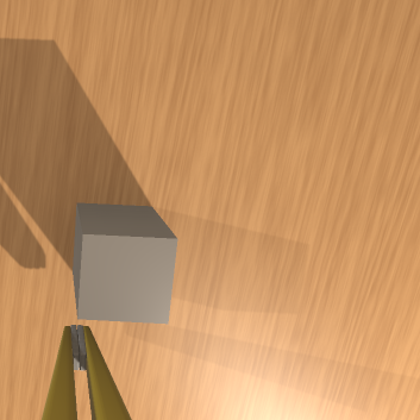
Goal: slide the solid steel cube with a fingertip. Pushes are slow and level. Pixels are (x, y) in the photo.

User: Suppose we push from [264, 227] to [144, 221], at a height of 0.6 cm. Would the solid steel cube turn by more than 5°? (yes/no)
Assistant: yes
